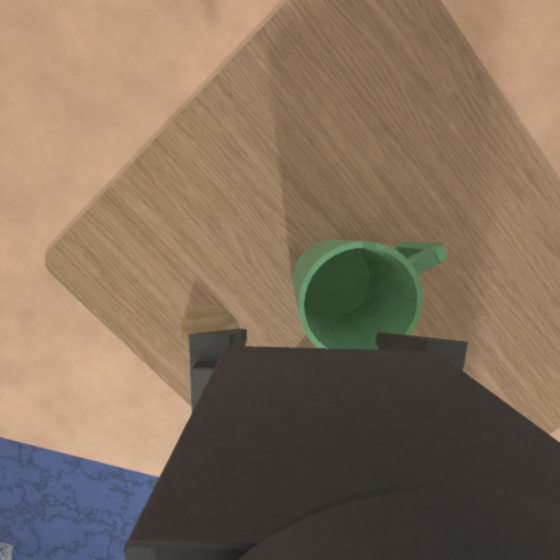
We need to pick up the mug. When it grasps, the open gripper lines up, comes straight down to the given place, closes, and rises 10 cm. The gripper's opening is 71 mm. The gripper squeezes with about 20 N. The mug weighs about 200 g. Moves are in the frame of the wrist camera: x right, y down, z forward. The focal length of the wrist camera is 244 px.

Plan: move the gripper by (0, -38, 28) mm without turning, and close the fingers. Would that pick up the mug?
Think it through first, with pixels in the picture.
Open fingertips: (252, 267) and (359, 270)
Their height above the table: 66 mm
Way in: clear.
The fingers overlap it by 18 mm from their tips.
Width at the pads: 12 mm
Once gripped, the pads press on it about 5° from head-on.
Weight: about 200 g
Center of mass: (348, 284), 39 mm horizontally from the middle of where it's gripped
The pads can hold that.
Answer: Yes

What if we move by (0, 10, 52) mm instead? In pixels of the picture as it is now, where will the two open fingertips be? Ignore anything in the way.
(256, 332) and (349, 335)

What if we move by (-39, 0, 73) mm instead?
(212, 315) and (296, 318)

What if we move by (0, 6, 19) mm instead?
(251, 337) and (363, 340)

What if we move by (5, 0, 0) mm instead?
(255, 335) and (384, 338)
